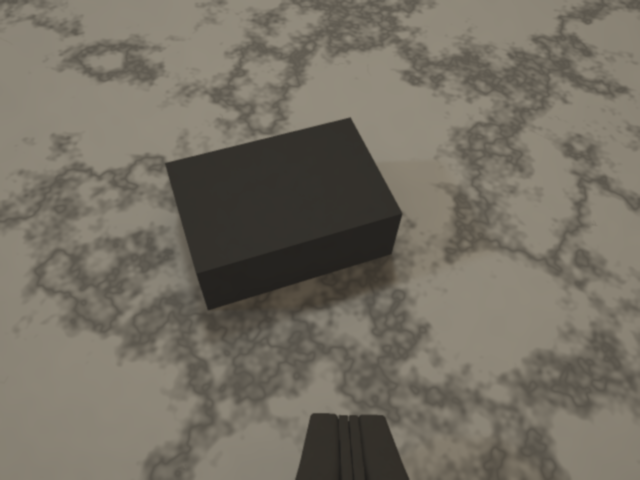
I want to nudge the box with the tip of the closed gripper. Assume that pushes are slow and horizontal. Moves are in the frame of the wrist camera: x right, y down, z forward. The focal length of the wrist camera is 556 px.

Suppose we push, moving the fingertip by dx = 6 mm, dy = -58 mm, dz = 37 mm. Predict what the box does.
It slides, and turns counterclockwise by about 25° (seen from above).

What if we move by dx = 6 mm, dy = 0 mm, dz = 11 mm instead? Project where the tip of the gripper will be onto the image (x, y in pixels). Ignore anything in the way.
(368, 419)
